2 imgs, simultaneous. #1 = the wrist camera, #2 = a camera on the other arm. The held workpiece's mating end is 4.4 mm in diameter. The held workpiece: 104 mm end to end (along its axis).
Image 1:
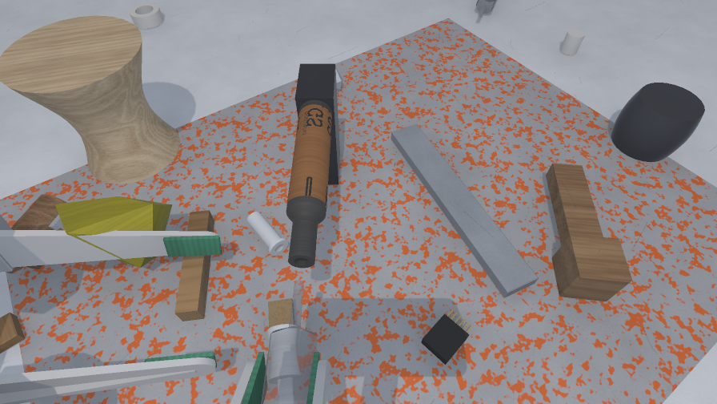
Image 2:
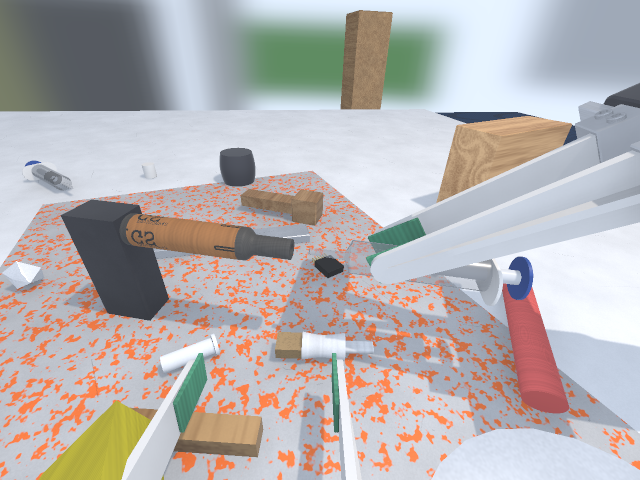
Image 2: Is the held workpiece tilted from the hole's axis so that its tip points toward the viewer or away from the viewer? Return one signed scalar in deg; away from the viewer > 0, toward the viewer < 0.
0
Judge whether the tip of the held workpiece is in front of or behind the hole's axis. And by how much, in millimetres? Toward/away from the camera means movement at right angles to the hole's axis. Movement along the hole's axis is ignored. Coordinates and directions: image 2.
0 mm
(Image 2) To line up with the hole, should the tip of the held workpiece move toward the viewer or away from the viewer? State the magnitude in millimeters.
0 mm
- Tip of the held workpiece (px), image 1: (299, 282)
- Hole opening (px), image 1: (301, 261)
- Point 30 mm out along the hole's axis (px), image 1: (294, 332)
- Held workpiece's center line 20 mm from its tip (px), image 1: (294, 331)
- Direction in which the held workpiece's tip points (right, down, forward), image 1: [0.00, -0.80, 0.60]
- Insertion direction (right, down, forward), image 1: [0.00, -0.80, 0.60]
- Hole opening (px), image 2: (291, 249)
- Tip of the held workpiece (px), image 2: (309, 251)
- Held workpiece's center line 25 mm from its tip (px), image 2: (356, 257)
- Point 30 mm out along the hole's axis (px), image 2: (347, 256)
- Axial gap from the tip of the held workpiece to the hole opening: 10 mm
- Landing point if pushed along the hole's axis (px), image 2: (291, 249)
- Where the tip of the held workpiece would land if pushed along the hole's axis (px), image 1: (301, 261)
